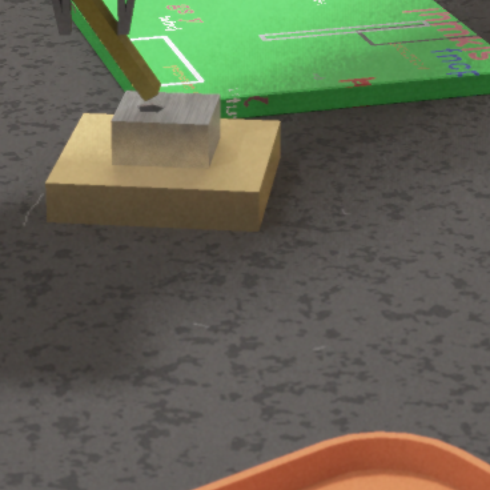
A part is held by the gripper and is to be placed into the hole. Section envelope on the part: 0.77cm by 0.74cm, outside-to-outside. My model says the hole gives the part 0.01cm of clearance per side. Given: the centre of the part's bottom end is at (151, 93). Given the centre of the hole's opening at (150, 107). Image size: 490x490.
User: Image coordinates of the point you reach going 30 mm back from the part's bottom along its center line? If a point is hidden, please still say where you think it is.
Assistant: (99, 20)
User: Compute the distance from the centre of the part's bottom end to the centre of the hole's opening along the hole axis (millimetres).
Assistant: 4.2 mm
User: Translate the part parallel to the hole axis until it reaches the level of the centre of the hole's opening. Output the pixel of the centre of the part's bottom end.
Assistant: (152, 106)
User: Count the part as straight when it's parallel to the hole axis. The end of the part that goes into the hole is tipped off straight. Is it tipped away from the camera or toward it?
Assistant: away
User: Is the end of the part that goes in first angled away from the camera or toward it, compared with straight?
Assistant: away
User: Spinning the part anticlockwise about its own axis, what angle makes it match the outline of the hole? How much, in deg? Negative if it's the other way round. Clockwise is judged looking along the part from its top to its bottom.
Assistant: -8
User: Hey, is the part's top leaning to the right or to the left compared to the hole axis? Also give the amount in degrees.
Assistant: Left, 30 deg
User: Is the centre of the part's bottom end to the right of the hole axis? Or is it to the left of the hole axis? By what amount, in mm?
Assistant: Right, 0.4 mm
